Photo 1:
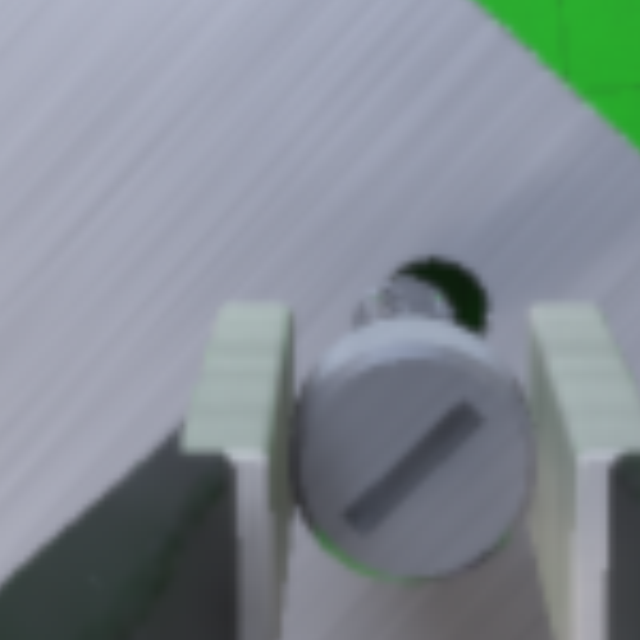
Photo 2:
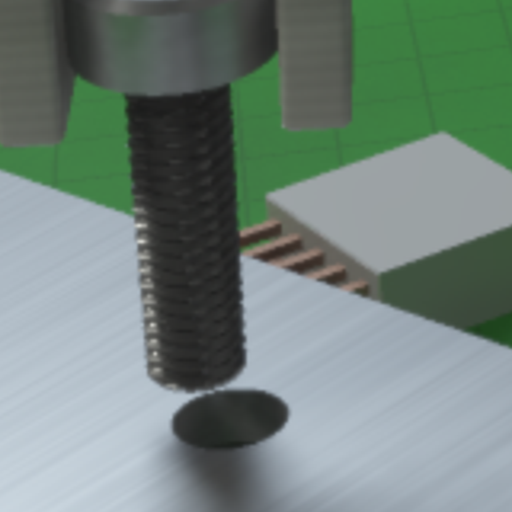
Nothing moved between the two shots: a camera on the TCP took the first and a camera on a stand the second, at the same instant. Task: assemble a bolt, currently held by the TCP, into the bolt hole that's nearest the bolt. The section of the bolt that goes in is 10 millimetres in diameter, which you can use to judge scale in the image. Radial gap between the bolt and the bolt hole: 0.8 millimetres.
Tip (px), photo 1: (403, 327)
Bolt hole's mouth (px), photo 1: (432, 315)
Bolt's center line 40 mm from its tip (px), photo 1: (412, 459)
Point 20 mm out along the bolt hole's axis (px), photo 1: (430, 360)
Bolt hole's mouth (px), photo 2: (229, 418)
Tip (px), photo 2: (196, 367)
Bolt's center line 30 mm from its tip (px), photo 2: (176, 84)
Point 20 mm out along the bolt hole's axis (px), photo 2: (210, 234)
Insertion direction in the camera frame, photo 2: [0.18, 0.80, 0.57]
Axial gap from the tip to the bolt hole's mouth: 6.0 mm
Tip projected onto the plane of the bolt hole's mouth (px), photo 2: (202, 420)
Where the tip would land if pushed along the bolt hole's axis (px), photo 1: (405, 314)
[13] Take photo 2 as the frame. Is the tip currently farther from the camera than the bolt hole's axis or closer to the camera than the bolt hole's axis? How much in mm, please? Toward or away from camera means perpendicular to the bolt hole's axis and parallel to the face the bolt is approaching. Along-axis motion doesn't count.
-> Farther, 0.3 mm
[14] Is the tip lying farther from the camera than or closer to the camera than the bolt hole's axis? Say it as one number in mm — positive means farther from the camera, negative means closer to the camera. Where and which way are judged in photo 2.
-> 0.3
